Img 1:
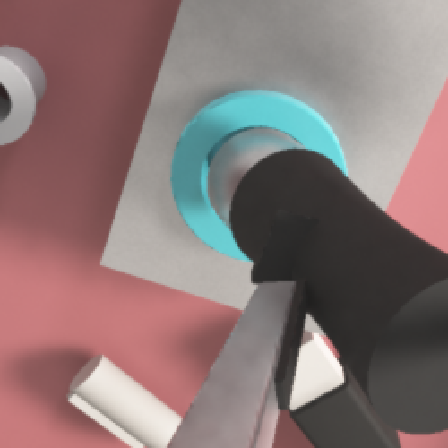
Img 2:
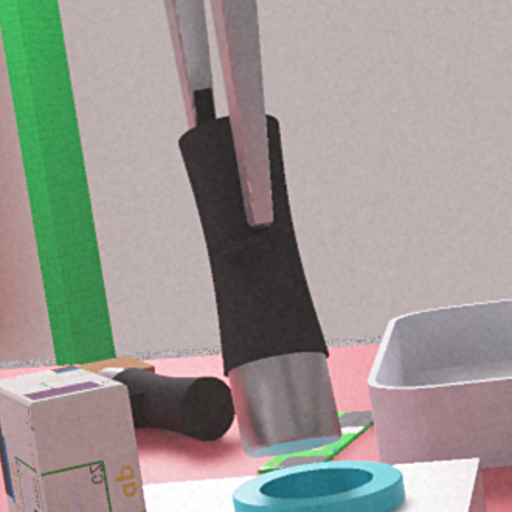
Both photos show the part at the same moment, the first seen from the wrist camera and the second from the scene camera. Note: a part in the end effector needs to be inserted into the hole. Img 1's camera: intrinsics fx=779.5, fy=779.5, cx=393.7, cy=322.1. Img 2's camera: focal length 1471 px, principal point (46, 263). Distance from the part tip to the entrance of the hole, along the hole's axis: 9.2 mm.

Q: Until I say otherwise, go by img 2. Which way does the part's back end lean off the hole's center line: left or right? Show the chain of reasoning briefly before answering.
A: Tip at (293, 447)
50 mm back along its center line: (251, 243)
If it were straight, that would be at (260, 234)
The difference has a component of 11.1 px left
At about 4.29 px/mm, that's 11.1 / 4.29 = 2.6 mm
Its back end leans asin(2.6 / 50) = 3° that way, so its tip points right
Answer: left

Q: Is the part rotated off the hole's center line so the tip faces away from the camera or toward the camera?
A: toward

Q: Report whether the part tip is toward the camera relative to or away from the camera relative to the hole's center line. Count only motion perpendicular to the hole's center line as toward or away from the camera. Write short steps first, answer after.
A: Img 2: tip at (293, 447), hole at (315, 482)
Img 1: tip at (258, 180), hole at (260, 183)
Let g be the gap along the axis, d the offset away from img 2's camera, and s the offset to the right in img 2
s ≈ -3.8 mm
In img 2 it looks 8.7 mm out along the axis: 0.97 g + 0.24 d = 8.7
In img 1 it looks -0.5 mm across the axis (right is positive): 0.99 d - 0.12 s = -0.5
Solving: g = 9.2 mm, d = -1.0 mm
Answer: toward

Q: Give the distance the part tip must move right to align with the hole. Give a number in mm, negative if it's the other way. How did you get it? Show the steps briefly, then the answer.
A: Tip at (293, 447), hole at (315, 482)
Gap along the axis ≈ 9.2 mm
Pushed straight in, it lands at (299, 485)
Its miss has a component of 16.7 px left
Scale that way ≈ 4.35 px/mm
Offset = 16.7 / 4.35 = 3.8 mm
Answer: 3.8
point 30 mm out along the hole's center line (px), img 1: (259, 234)
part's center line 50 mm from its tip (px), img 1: (359, 274)
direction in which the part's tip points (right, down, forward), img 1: [-0.47, -0.45, 0.76]
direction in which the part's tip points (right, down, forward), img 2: [0.16, 0.95, -0.27]
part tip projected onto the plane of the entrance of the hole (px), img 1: (258, 167)

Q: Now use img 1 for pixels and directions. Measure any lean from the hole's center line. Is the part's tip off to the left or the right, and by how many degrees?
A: The left, 20°

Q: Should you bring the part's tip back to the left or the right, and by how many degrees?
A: The right, 20°
